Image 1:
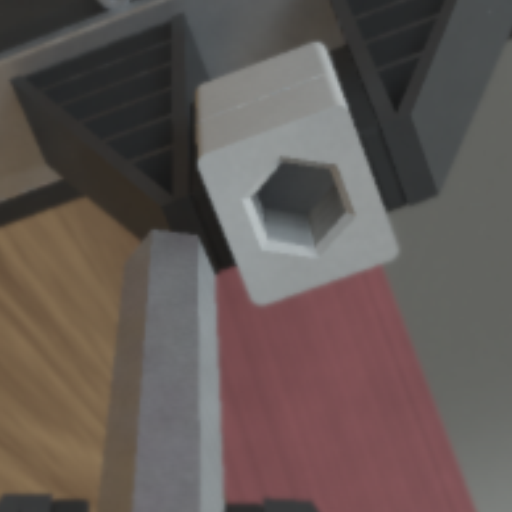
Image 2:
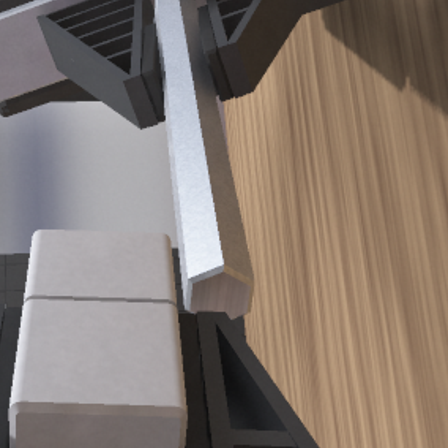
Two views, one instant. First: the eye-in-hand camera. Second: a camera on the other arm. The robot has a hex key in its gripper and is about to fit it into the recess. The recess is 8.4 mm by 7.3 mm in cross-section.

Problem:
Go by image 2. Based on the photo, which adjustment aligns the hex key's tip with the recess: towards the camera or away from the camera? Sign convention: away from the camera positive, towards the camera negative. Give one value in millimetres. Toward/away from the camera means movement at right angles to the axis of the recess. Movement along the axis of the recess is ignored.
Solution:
-2.2
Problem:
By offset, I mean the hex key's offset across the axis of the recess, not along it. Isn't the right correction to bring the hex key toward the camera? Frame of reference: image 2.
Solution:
Yes
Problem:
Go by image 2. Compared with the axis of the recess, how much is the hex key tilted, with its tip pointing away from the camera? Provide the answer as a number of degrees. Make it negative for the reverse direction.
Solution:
1
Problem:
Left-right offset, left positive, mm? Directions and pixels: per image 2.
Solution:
-12.1 mm
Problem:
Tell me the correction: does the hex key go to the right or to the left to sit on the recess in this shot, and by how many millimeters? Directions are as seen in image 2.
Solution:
To the left, 12.1 millimeters
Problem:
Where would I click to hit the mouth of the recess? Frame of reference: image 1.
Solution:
(299, 207)
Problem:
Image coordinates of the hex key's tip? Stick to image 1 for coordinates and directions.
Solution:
(169, 267)
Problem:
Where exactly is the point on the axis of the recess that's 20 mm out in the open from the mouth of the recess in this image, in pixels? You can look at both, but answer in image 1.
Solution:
(318, 295)
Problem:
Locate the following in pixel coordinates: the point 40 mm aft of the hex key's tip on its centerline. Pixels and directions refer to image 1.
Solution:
(161, 489)
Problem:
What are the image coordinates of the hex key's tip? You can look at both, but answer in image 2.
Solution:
(219, 298)
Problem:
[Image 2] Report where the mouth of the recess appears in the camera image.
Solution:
(99, 293)
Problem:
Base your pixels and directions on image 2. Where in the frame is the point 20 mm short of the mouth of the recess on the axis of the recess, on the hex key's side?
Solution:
(102, 190)
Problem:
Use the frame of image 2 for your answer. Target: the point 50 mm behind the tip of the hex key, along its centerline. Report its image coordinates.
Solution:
(187, 87)
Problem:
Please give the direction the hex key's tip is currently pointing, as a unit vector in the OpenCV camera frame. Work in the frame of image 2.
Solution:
[-0.02, 0.48, -0.88]
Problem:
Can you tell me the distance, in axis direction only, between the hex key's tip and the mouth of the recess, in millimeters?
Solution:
0.8 mm
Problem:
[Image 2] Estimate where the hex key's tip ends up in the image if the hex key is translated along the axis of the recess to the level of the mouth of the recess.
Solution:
(220, 303)
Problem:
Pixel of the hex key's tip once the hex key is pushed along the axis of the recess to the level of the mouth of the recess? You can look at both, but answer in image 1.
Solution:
(169, 264)
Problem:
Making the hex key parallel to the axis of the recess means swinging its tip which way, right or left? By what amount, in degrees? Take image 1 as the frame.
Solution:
0°
